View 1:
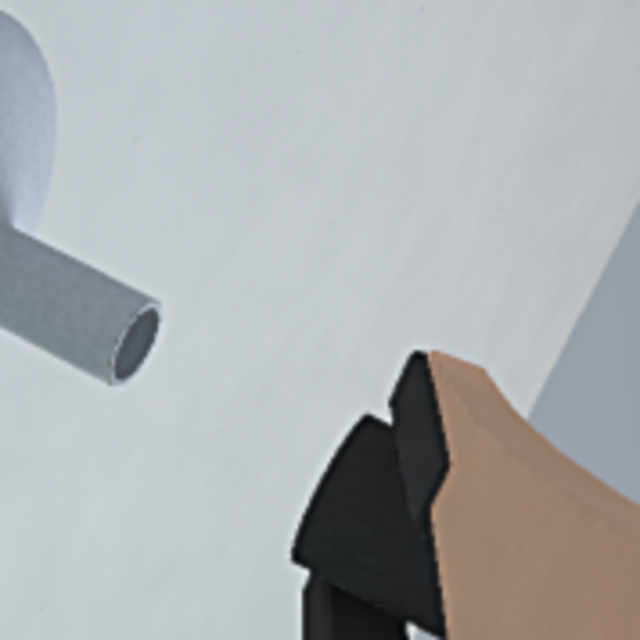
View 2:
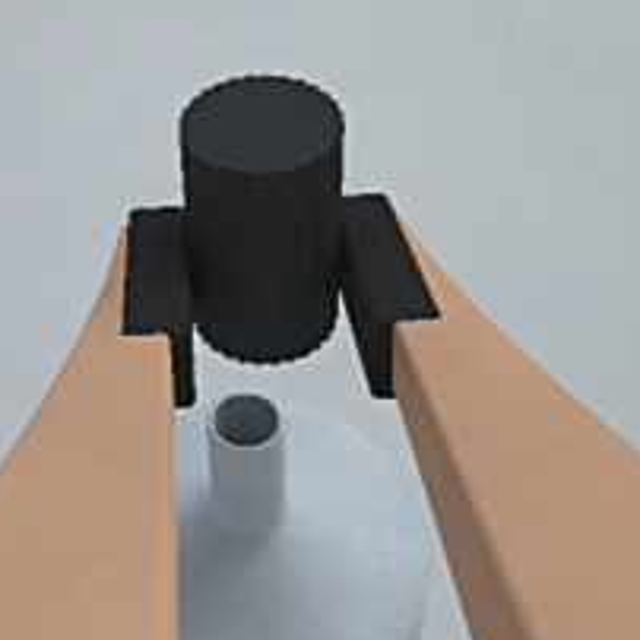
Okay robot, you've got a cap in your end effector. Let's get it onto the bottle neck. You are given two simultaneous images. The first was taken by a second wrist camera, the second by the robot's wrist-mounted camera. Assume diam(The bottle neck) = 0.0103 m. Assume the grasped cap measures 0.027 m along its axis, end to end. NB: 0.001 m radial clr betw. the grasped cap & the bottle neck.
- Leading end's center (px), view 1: (330, 487)
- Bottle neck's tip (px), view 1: (136, 344)
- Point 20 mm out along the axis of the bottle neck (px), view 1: (301, 430)
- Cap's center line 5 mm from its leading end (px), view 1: (376, 511)
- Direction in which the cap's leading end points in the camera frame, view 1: [-0.86, -0.45, 0.24]
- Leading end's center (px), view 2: (264, 312)
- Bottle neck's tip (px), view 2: (245, 419)
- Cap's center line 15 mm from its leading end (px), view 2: (262, 211)
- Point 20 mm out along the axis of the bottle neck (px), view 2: (241, 318)
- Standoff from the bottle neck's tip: 26.2 mm
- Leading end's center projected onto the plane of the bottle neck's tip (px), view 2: (267, 448)
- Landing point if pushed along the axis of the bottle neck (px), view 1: (108, 370)
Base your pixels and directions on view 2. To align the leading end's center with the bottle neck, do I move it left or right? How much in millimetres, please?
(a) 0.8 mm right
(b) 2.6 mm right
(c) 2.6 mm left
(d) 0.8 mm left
c
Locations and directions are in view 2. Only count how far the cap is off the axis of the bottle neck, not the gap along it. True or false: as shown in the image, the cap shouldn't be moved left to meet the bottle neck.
False
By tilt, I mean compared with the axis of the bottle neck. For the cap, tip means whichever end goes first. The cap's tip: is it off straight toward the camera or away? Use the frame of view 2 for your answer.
Toward, by 4°.
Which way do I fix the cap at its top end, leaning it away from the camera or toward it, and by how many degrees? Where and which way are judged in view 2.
Toward the camera, 4°
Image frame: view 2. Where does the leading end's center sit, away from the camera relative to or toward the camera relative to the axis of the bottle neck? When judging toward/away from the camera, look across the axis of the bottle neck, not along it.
Toward
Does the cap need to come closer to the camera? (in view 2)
No.
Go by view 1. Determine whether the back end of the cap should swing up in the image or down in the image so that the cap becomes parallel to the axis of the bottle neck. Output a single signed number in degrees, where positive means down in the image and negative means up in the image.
1
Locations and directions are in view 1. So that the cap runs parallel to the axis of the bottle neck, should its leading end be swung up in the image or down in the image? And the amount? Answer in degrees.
1 deg up
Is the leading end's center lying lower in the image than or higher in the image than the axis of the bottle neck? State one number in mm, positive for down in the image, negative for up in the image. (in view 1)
3.7
